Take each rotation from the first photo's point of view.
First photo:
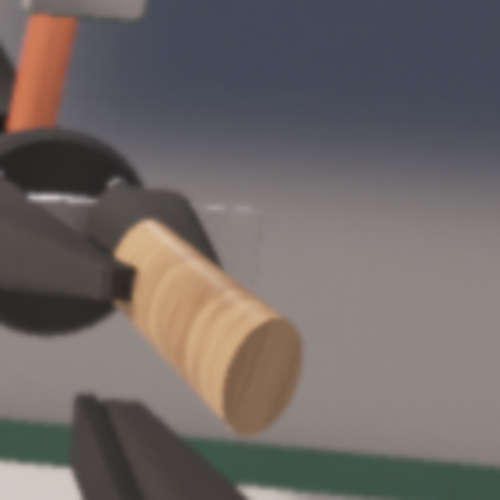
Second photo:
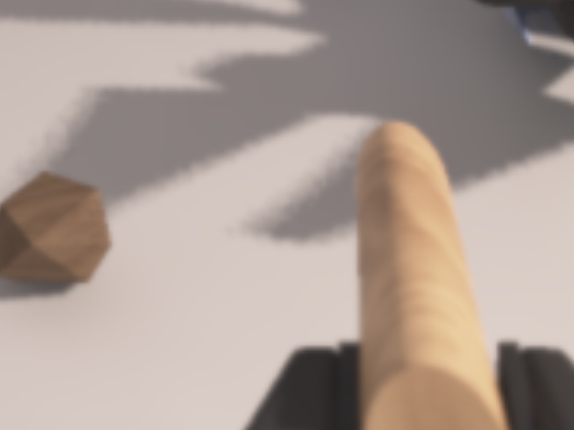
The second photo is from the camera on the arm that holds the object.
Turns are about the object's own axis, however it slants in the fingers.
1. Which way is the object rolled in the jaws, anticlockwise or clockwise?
Clockwise
